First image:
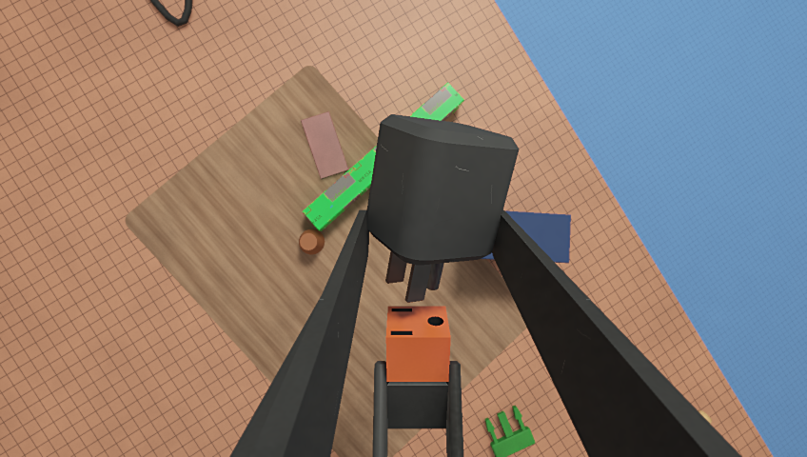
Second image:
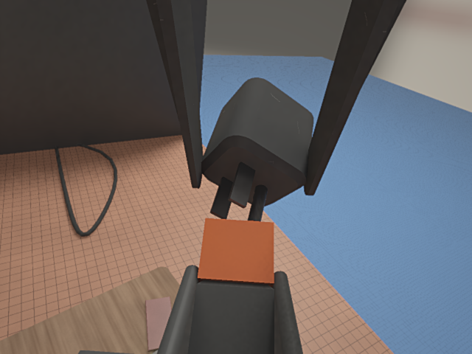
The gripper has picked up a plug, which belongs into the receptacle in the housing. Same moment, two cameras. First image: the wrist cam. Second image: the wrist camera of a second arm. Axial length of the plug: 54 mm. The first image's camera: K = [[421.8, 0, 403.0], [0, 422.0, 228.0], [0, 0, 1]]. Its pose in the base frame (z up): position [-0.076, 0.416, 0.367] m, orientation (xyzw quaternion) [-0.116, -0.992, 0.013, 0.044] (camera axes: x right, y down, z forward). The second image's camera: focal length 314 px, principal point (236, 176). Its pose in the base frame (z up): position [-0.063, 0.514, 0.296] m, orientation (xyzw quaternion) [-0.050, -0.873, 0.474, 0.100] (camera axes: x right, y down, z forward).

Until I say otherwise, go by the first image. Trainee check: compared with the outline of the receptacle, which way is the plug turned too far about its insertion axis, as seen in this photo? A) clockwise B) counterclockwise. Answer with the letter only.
B

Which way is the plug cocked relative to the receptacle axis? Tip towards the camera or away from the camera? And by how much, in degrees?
3° towards

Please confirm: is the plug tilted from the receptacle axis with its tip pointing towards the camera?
Yes

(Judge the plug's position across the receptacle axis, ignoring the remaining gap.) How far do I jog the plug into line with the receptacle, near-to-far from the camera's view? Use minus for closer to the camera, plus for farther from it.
-6.1 mm

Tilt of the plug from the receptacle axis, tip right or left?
Left

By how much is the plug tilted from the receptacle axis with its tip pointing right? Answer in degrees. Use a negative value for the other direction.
-10

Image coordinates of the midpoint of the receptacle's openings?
(417, 321)

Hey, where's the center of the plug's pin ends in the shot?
(417, 289)

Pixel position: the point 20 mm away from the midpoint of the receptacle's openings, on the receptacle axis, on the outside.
(418, 266)

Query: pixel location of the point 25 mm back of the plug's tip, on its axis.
(431, 218)

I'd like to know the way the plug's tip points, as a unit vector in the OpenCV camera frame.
[-0.17, 0.93, 0.32]

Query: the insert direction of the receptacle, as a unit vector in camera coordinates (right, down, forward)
[0.00, 0.92, 0.38]

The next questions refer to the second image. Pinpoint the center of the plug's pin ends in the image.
(239, 217)

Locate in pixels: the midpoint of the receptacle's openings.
(238, 232)

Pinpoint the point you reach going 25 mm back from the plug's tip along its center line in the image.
(253, 162)

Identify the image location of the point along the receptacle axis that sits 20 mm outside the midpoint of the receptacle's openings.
(242, 178)

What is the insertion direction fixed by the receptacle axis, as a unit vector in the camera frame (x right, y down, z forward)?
[-0.06, 0.83, -0.55]

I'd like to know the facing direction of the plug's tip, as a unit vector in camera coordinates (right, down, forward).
[-0.23, 0.78, -0.58]

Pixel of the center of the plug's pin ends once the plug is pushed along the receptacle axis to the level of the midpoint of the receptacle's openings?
(238, 239)

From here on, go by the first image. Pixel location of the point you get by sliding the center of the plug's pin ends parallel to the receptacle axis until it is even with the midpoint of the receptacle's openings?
(416, 310)

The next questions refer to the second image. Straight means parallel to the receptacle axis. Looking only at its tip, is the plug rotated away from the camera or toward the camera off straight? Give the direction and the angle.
Toward the camera, 3°

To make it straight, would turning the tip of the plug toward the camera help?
No
